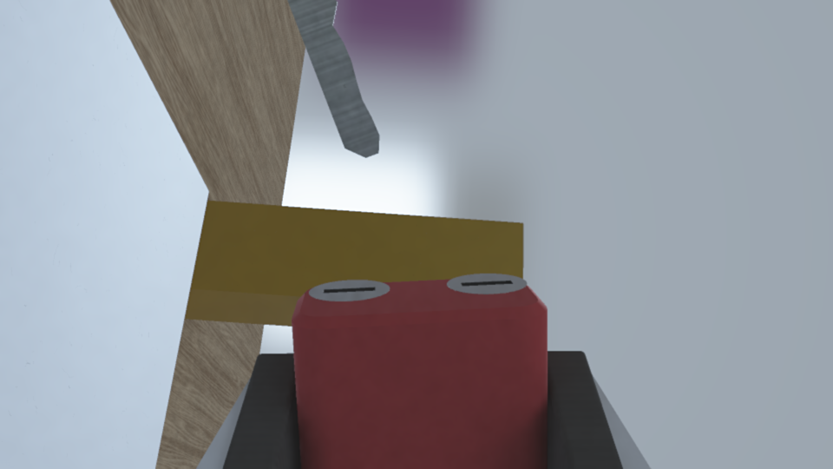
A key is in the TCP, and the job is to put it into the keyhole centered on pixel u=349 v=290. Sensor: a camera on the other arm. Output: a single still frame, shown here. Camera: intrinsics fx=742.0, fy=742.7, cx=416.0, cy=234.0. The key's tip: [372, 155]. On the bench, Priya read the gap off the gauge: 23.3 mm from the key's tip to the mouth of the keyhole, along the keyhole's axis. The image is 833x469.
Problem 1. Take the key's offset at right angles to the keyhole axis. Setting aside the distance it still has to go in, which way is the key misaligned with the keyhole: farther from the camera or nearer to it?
Farther

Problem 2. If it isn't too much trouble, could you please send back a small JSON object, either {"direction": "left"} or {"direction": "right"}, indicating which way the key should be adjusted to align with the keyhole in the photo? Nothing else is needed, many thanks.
{"direction": "left"}

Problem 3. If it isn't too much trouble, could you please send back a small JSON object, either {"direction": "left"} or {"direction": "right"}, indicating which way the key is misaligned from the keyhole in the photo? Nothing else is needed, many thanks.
{"direction": "right"}

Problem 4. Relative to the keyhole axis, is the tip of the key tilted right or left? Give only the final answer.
right
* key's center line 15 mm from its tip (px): [342, 77]
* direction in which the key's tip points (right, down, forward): [0.35, 0.92, 0.19]
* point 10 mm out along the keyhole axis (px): [346, 235]
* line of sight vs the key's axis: 86°
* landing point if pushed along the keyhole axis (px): [377, 277]
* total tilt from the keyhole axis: 18°
